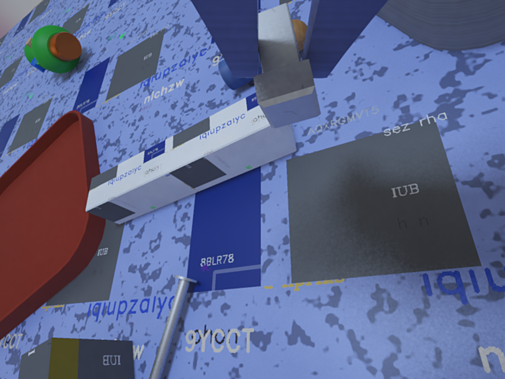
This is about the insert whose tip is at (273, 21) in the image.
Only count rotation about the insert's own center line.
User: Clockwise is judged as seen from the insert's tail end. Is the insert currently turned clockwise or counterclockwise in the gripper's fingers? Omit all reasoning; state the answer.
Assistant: counterclockwise

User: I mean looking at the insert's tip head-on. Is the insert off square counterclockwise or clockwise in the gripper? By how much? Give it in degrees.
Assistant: clockwise, 16°

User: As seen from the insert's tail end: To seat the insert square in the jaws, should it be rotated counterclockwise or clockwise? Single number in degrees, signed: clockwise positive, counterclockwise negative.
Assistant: 16
